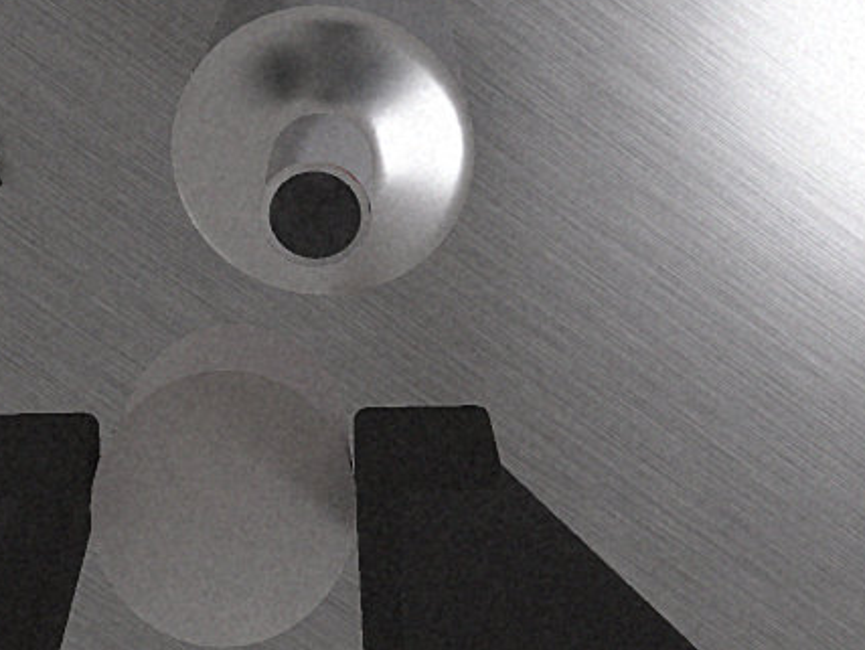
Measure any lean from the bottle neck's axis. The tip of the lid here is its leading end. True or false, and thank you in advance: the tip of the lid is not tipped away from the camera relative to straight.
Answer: False
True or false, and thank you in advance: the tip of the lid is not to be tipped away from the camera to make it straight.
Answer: True
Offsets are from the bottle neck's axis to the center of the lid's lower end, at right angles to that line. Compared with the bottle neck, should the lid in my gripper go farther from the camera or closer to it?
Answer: It should go closer to the camera.
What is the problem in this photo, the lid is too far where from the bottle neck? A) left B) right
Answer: A
